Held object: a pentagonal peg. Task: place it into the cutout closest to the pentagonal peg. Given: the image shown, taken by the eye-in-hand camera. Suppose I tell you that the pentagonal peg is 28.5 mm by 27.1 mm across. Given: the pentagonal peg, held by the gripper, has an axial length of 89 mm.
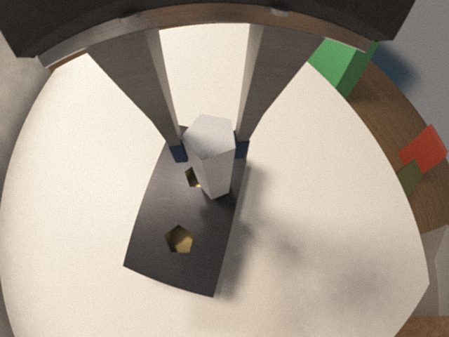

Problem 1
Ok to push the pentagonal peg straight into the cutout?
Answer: Not yet. Tilt the pentagonal peg's tail end 2° to the right, pivoting on its tip. Turn it 19° clockwise, as seen from its tail end. Shift the pentagonal peg 15.6 mm to the left and 14.2 mm further from the camera. Then slide it straight in.

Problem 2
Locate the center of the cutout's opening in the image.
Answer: (198,175)

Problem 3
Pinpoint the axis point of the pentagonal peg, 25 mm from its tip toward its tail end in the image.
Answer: (214,176)

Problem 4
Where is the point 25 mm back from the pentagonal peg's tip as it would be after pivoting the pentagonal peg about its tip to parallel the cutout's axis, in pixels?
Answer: (215,175)

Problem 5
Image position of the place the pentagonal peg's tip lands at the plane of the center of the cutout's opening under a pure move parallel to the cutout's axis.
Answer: (215,186)
